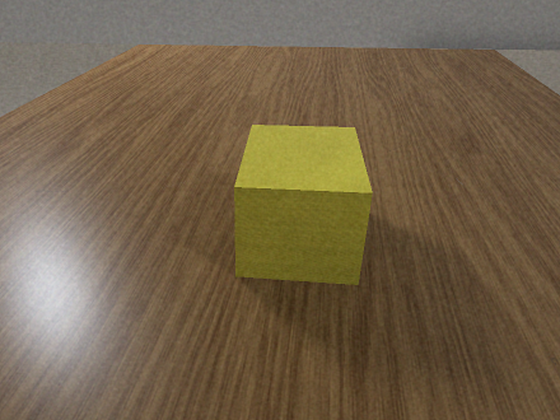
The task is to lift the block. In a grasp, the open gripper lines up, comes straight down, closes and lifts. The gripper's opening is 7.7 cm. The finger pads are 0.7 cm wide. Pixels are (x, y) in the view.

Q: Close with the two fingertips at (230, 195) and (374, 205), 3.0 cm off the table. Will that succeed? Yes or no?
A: Yes
